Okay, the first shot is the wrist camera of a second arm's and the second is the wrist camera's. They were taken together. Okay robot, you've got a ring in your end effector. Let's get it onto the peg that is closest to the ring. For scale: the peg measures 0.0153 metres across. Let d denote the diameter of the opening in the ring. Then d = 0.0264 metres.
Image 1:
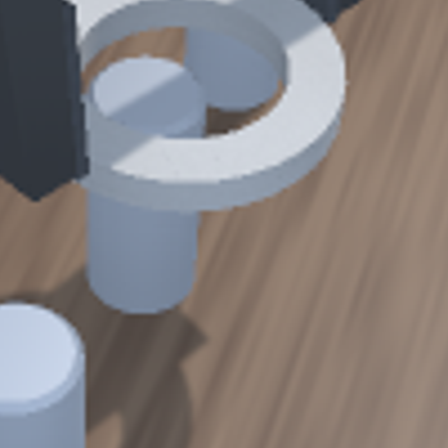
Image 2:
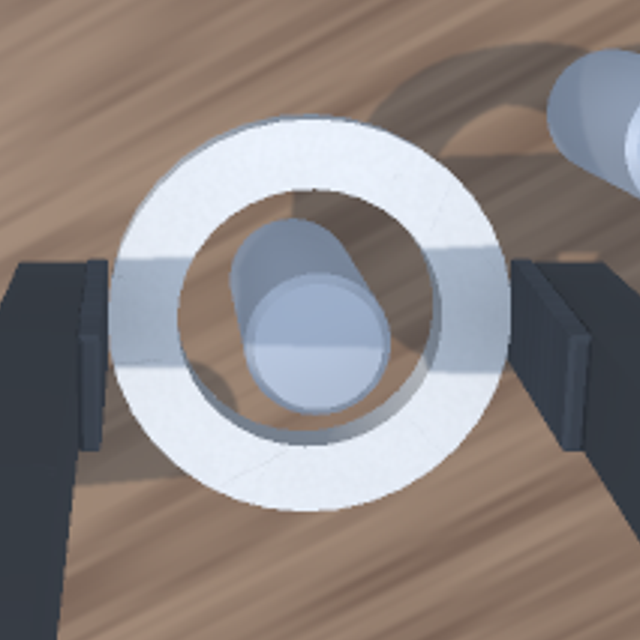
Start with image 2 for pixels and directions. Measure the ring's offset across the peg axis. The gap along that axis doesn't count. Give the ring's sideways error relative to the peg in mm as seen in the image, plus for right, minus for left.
-1.6 mm

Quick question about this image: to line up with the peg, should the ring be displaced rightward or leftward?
It should be displaced rightward.

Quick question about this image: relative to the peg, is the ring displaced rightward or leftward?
It's displaced leftward.

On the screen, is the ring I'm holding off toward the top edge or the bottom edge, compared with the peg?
top

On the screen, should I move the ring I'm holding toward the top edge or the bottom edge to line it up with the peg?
bottom

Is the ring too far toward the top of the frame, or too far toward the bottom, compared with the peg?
Too far toward the top
